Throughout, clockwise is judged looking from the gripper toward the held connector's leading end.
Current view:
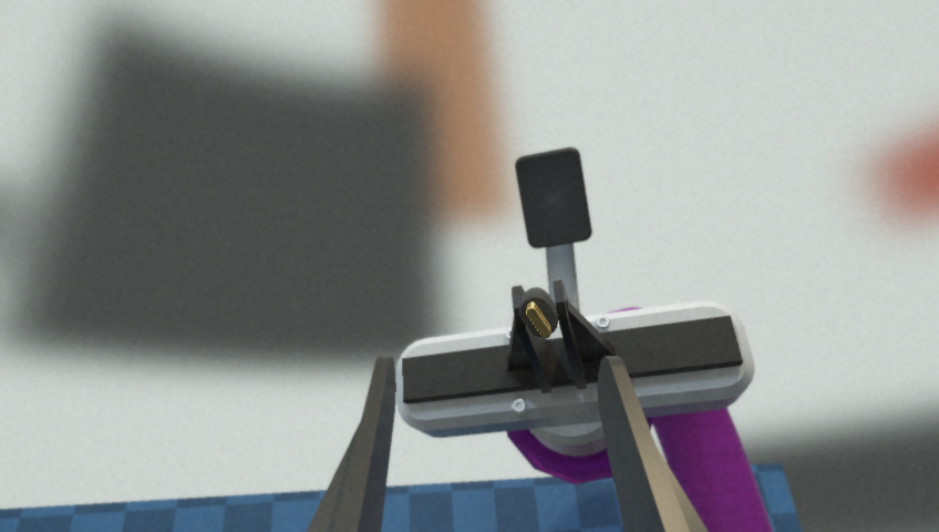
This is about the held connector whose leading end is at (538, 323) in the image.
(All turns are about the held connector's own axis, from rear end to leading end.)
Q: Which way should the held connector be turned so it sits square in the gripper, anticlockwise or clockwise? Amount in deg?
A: Anticlockwise, 24 deg
